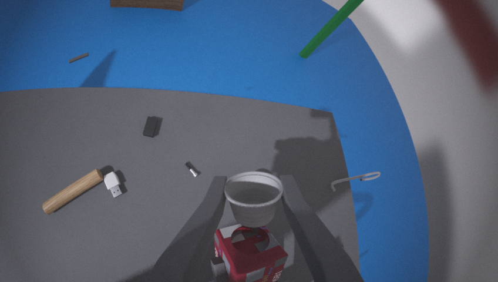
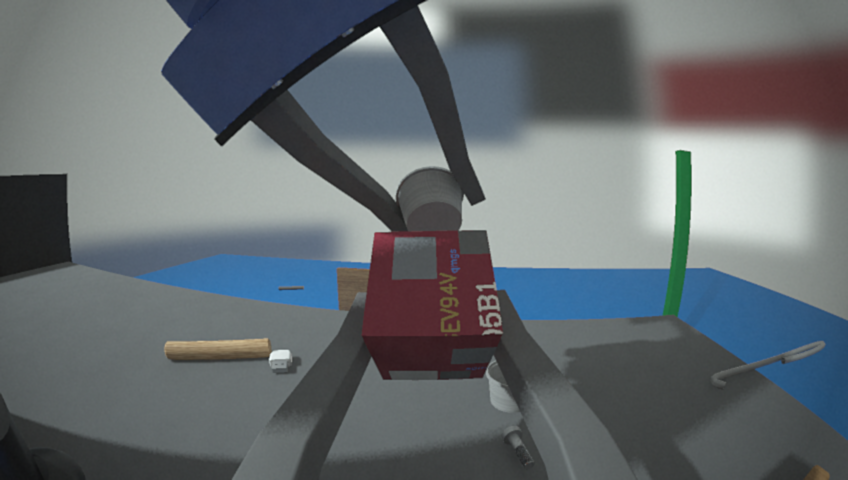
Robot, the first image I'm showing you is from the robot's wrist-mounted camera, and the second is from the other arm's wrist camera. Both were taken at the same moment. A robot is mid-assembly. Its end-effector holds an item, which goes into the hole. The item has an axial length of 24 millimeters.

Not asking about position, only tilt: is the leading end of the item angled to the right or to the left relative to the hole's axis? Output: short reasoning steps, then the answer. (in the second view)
Leading end at (434, 223)
20 mm back along its center line: (430, 199)
If it were straight, that would be at (433, 197)
The difference has a component of 3.3 px to the left
At about 1.81 px/mm, that's 3.3 / 1.81 = 1.8 mm
Its back end leans asin(1.8 / 20) = 5° that way, so its leading end points to the right
So: right
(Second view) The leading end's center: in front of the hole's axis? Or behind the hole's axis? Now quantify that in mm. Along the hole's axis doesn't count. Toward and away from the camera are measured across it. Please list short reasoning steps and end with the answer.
The second view: leading end at (434, 223), hole at (435, 268)
The first view: leading end at (253, 213), hole at (250, 238)
Let g be the gap along the axis, d the offset away from the second view's camera, and s the offset to the right in the second view
s ≈ 0.3 mm
In the second view it looks 22.6 mm out along the axis: 0.8 g - 0.59 d = 22.6
In the first view it looks 18.7 mm out along the axis: 0.64 g + 0.66 d + 0.4 s = 18.7
Solving: g = 28.6 mm, d = 0.4 mm
So: behind, 0.4 mm
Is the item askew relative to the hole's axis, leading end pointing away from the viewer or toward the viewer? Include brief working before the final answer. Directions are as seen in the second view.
Leading end at (434, 223)
20 mm back along its center line: (430, 199)
If it were straight, that would be at (433, 197)
The difference has a component of 1.3 px away from the viewer
At about 1.36 px/mm, that's 1.3 / 1.36 = 1.0 mm
Its back end leans asin(1.0 / 20) = 3° that way, so its leading end points toward the viewer
So: toward
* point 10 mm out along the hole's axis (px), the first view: (251, 230)
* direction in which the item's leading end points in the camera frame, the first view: [0.03, 0.94, 0.35]
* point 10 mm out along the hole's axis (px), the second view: (434, 251)
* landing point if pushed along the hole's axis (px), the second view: (436, 268)
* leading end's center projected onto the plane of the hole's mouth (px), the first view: (250, 238)
